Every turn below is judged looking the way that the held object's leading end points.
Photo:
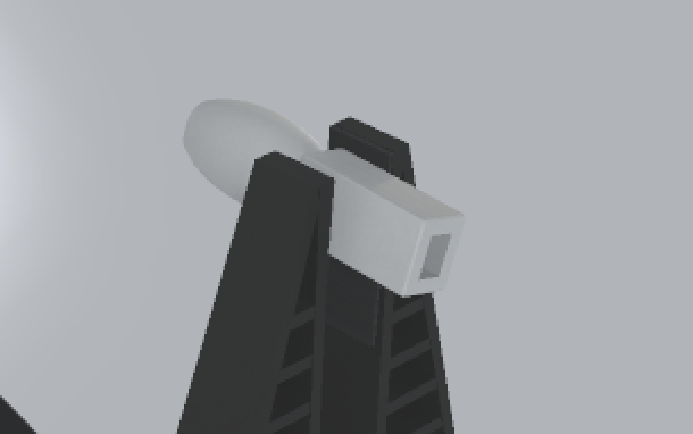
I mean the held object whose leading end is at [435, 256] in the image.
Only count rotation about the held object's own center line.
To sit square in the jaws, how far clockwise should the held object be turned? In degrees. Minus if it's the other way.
14
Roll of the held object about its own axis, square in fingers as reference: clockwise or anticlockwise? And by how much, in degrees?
14° anticlockwise
